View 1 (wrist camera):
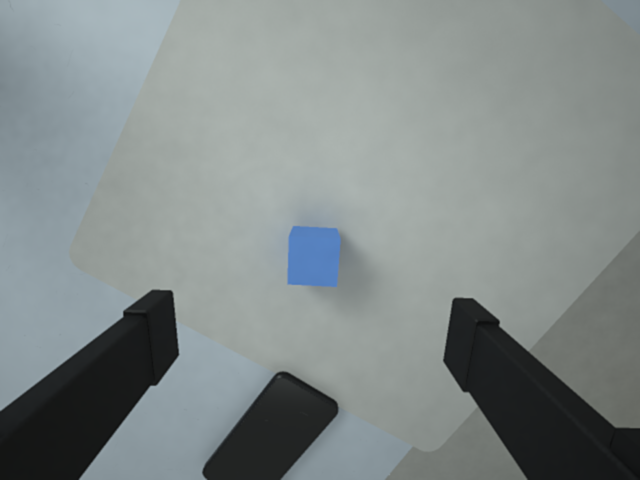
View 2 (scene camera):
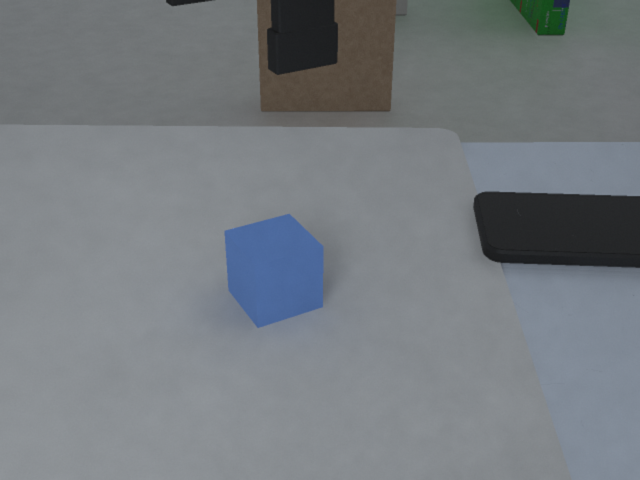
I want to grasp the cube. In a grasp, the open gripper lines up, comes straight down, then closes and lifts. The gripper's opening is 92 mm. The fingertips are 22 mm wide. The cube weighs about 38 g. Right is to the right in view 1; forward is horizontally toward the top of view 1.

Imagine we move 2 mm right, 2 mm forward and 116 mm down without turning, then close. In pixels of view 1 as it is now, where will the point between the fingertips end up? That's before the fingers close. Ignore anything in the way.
[317, 239]

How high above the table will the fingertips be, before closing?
20 mm

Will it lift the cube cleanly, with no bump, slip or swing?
Yes.

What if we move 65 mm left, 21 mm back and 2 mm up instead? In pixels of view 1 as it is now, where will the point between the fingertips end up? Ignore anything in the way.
[126, 386]

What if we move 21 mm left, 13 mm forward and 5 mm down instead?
[253, 285]
